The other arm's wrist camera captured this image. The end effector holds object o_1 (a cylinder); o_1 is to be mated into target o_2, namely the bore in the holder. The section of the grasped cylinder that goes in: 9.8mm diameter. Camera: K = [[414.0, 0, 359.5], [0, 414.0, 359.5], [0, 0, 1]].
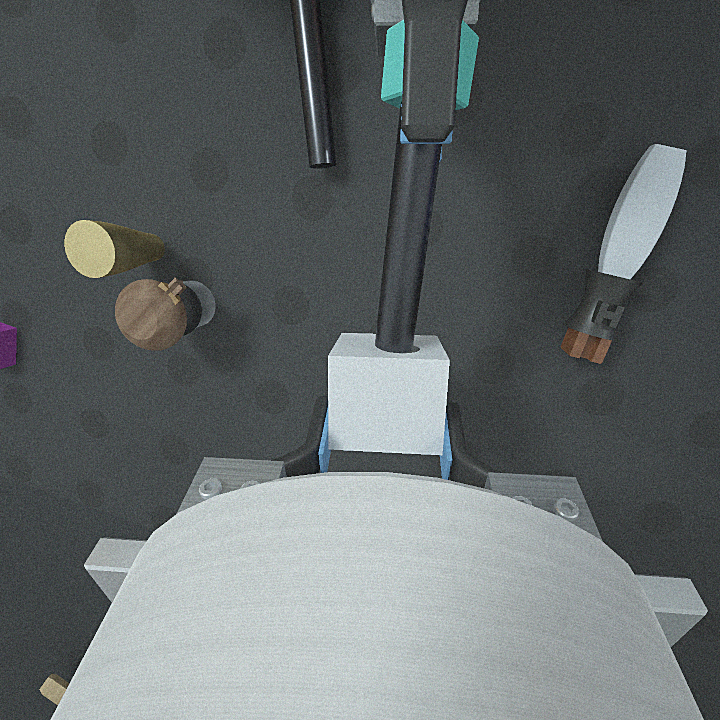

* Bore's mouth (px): (399, 348)
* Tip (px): (393, 346)
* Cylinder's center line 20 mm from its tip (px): (403, 267)
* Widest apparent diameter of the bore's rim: 41 px
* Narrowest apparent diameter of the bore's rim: 9 px
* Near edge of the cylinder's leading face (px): (393, 352)
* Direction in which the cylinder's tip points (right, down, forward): [-0.09, 0.93, 0.37]
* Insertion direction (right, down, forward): [-0.02, 0.97, 0.26]
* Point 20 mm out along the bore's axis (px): (402, 269)
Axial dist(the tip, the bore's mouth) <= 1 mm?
Yes
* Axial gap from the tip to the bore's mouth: 1 mm
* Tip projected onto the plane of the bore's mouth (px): (393, 349)
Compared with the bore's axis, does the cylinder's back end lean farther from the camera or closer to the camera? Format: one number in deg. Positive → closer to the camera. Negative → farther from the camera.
6
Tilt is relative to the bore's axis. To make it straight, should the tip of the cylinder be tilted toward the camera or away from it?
The tip should be tilted 6° toward the camera.
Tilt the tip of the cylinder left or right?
Right
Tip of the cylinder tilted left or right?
Left
